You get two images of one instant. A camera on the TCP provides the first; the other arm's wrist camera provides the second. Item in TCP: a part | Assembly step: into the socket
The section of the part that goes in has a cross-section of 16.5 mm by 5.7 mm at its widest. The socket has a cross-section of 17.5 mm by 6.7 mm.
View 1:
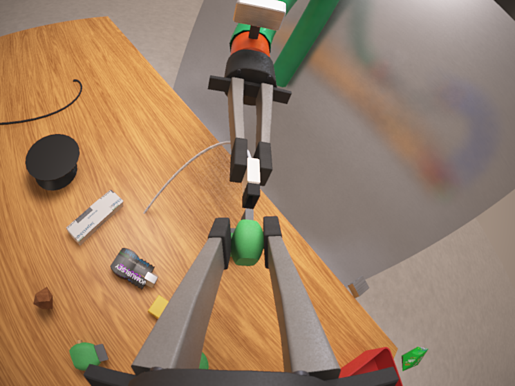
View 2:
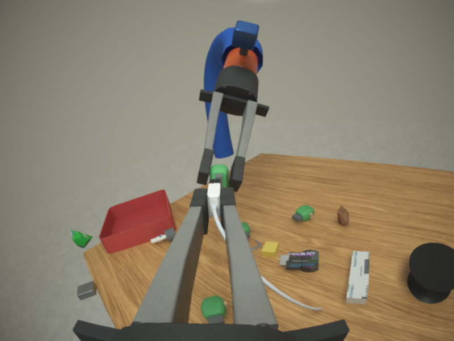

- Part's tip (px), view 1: (246, 214)
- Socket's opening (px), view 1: (250, 202)
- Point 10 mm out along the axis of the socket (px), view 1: (251, 214)
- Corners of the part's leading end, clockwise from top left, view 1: (245, 208), (253, 209), (248, 219), (241, 218)
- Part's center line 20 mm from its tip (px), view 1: (246, 240)
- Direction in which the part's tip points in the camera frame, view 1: [-0.02, -0.85, 0.52]
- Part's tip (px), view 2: (219, 184)
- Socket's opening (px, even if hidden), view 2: (215, 189)
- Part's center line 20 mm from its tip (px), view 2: (219, 178)
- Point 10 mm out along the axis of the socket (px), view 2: (215, 185)
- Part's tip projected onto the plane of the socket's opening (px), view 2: (218, 188)
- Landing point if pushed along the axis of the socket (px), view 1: (246, 201)
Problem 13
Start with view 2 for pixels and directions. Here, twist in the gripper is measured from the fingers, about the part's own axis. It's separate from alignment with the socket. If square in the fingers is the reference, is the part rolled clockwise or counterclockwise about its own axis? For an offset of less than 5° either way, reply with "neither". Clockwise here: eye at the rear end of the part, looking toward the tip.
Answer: Clockwise
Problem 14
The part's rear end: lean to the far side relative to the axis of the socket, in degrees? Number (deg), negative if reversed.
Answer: 2
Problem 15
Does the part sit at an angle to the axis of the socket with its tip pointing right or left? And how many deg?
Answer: 0°
